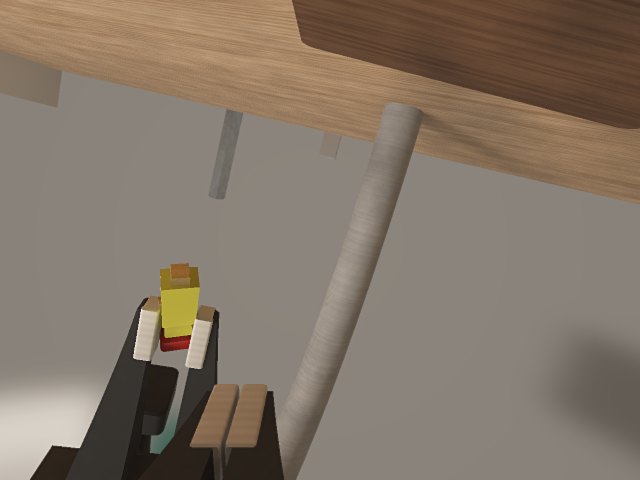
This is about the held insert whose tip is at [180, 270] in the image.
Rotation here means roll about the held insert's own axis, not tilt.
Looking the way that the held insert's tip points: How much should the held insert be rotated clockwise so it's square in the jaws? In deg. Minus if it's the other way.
-19
